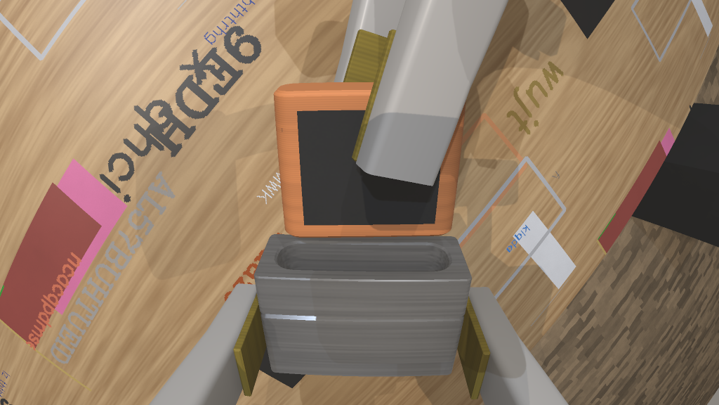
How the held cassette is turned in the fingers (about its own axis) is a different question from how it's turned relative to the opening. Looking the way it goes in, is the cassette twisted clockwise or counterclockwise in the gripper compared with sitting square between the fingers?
It's twisted clockwise in the gripper.
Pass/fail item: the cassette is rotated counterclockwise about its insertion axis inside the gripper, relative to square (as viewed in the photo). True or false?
False
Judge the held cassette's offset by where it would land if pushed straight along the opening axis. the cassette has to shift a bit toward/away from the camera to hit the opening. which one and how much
toward, 4.3 mm
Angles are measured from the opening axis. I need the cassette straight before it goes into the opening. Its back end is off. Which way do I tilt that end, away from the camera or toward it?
Away from the camera.
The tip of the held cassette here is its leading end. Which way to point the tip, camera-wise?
Toward the camera.
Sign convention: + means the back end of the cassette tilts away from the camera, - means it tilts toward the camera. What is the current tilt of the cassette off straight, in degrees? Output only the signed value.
-3
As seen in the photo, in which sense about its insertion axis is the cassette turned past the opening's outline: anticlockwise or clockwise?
anticlockwise
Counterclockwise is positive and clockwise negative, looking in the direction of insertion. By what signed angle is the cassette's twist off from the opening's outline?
+2°
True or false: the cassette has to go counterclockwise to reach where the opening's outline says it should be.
False.
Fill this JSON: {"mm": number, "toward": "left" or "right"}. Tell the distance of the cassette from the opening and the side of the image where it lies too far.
{"mm": 1.6, "toward": "right"}
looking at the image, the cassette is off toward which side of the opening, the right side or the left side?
the right side
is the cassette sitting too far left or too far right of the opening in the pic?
too far right
